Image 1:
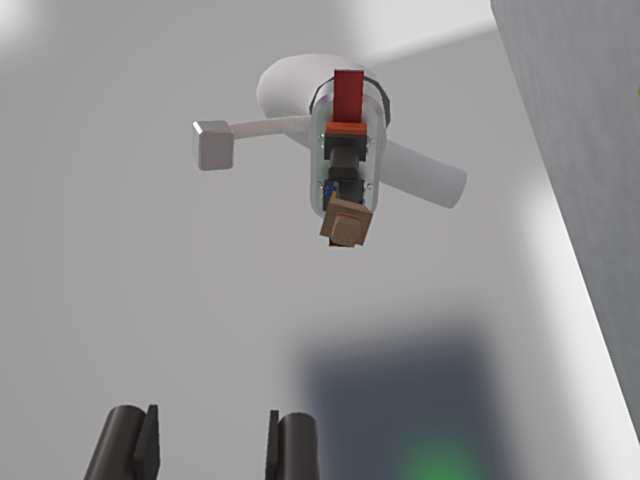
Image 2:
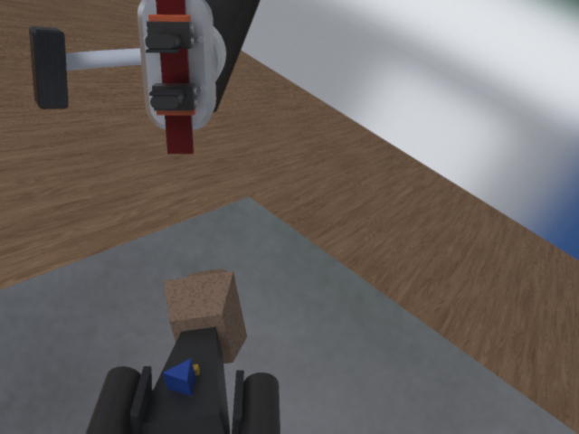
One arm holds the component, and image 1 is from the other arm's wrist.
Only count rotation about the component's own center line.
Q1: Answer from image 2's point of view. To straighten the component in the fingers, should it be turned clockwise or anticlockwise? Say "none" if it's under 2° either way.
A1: clockwise
